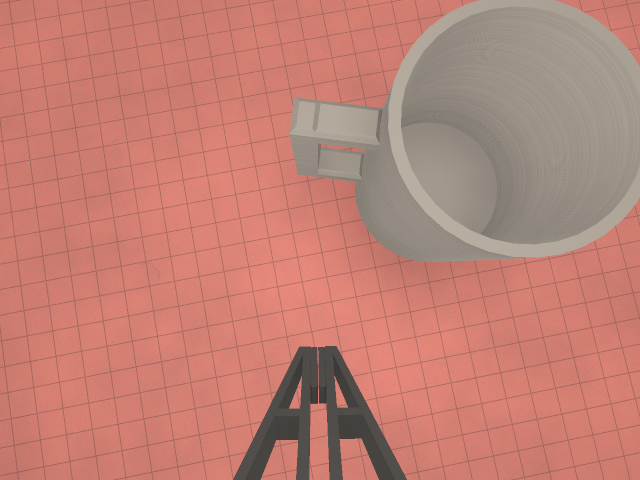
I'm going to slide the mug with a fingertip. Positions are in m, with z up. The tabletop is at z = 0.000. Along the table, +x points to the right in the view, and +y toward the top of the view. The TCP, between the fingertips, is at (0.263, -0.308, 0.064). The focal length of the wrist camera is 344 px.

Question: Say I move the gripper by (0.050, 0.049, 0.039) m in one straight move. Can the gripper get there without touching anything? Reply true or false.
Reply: true

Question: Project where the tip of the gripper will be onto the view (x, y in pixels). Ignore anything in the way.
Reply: (566, 157)

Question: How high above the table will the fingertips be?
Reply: 0.103 m
